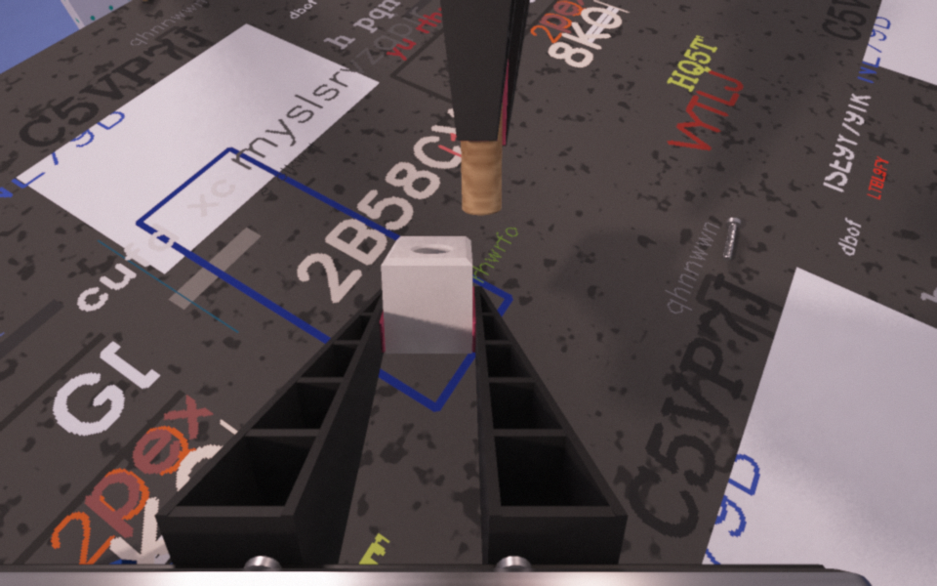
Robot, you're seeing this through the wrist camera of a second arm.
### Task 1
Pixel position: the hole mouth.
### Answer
x=432, y=248
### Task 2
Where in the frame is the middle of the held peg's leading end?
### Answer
x=481, y=210
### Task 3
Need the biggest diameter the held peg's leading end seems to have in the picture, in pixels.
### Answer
34 px
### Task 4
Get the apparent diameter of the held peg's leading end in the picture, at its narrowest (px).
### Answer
9 px
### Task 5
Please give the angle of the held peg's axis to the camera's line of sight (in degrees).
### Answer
76 deg
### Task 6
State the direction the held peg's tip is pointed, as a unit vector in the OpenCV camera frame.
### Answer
[0.02, 0.91, 0.40]
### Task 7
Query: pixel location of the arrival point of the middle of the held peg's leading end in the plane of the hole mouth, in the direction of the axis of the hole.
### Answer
x=481, y=251
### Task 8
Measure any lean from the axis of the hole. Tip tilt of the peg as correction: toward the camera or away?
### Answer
As correction, the tip should be tilted 6° toward the camera.
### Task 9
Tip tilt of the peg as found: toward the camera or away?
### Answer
As found, the tip is tilted 6° away from the camera.
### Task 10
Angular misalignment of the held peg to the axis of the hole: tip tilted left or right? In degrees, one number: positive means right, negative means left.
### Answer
1
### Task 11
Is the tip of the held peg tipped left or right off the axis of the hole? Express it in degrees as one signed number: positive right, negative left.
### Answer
1
